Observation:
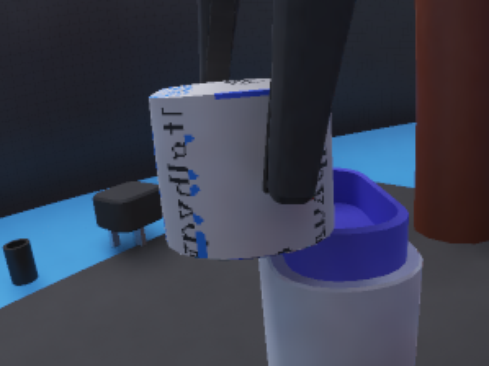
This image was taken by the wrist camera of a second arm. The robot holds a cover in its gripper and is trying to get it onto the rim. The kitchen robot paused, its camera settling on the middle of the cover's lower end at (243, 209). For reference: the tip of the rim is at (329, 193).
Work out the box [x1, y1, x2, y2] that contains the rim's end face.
[266, 167, 408, 234]
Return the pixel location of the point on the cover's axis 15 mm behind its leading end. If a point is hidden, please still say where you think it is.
(237, 138)
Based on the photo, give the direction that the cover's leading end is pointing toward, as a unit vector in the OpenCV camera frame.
[0.05, 0.93, 0.37]
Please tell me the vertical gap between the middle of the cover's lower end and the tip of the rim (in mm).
1.1 mm
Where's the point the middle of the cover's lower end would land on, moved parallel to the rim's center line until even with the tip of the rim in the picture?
(243, 214)
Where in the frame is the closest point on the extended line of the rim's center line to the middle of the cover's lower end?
(329, 189)
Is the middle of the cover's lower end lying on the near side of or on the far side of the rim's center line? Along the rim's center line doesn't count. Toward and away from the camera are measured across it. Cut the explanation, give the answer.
Near side
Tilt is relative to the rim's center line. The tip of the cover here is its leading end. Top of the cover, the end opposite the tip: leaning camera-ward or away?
Away
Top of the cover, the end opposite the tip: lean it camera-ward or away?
Camera-ward
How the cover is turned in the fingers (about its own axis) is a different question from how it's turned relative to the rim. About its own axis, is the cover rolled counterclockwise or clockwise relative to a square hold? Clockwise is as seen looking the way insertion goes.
Clockwise
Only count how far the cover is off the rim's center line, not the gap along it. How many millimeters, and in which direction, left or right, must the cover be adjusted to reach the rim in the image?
19.1 mm, right
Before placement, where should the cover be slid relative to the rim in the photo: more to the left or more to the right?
It should be slid more to the right.
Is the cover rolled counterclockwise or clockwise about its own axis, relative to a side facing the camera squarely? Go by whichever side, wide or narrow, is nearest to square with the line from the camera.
Counterclockwise
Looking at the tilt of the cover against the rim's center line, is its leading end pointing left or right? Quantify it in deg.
0°
